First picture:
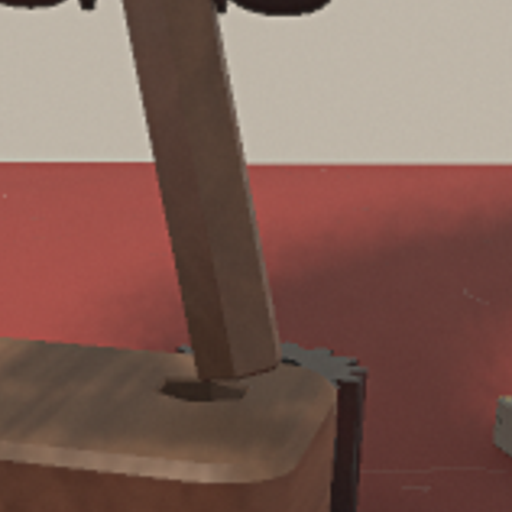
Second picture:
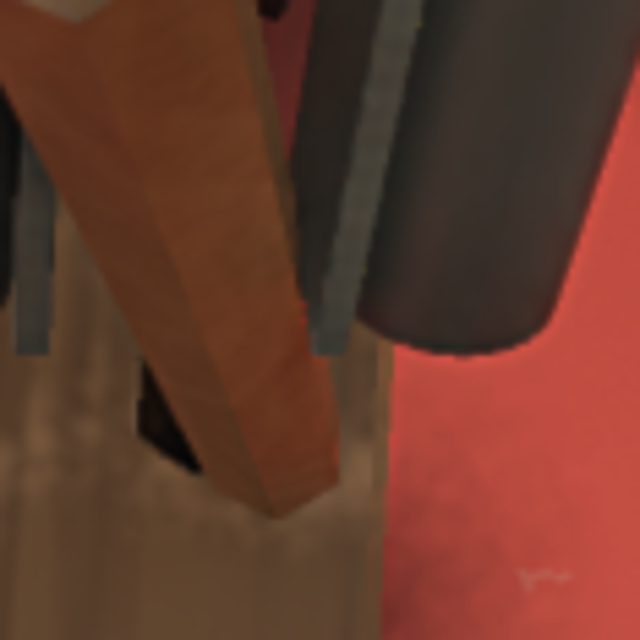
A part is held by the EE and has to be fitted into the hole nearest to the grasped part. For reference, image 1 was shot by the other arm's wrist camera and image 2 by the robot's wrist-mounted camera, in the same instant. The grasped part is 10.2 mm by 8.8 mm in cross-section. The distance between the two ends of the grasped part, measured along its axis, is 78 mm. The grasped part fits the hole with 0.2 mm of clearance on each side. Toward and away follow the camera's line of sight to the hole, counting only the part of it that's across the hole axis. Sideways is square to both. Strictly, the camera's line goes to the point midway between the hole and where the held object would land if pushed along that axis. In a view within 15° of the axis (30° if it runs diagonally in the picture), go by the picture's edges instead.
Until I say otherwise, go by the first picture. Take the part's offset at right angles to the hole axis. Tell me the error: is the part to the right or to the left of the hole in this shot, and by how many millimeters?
To the right, 4.3 millimeters
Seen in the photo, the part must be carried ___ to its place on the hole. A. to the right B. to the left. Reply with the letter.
B
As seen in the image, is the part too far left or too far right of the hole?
Too far right
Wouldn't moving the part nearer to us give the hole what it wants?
No
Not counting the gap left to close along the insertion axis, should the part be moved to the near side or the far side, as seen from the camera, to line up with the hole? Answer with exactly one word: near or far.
far
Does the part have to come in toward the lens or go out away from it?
out
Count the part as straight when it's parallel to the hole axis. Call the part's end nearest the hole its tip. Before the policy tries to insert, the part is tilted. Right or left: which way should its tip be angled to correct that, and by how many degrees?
Left, 13.9 degrees
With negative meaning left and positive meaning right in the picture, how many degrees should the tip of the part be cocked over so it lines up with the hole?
-13.9°
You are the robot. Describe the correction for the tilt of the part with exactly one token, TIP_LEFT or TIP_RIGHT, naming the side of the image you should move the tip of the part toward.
TIP_LEFT
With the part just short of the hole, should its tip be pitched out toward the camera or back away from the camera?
Back away from the camera
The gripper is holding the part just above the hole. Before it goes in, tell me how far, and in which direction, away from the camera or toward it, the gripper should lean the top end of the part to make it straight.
2.4 degrees, toward the camera
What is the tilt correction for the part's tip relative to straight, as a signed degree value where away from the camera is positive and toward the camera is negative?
+2.4°
